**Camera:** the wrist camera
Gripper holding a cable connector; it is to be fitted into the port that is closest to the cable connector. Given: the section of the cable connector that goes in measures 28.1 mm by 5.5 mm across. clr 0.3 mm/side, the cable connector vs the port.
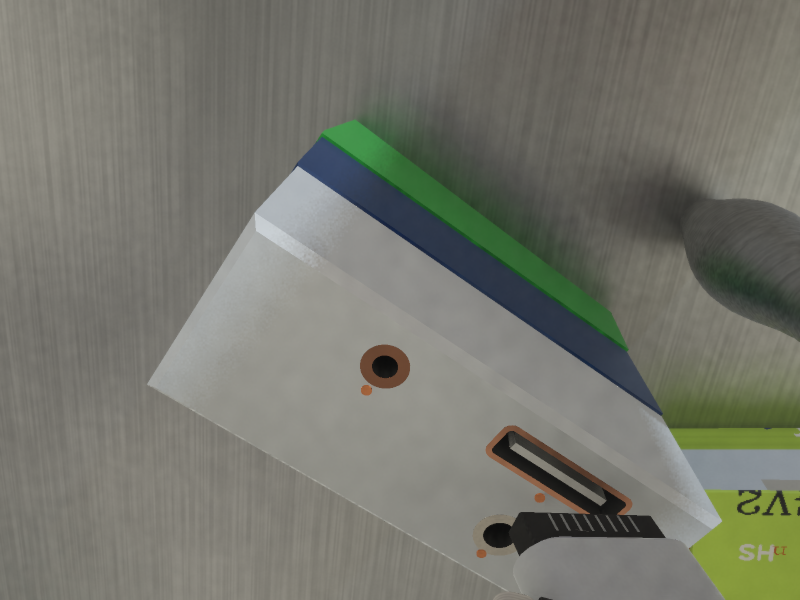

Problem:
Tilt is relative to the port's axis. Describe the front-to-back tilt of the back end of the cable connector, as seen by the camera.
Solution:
Leaning away from the camera
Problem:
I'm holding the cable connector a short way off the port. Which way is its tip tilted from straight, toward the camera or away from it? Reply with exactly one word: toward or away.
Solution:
toward
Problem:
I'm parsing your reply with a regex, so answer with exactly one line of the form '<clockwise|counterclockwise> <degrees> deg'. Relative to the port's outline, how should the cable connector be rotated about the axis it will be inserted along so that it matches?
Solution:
clockwise 18 deg
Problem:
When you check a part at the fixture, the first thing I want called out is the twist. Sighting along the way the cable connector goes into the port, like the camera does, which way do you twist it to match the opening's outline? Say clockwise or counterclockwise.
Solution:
clockwise
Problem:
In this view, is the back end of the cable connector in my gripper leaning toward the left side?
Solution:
No
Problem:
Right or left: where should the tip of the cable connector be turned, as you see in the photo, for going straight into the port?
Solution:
right
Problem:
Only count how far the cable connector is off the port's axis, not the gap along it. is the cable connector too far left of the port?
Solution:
no
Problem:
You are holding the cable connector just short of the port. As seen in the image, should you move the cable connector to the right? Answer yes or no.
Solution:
No
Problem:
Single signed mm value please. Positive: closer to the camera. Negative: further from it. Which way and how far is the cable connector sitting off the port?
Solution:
-3.4
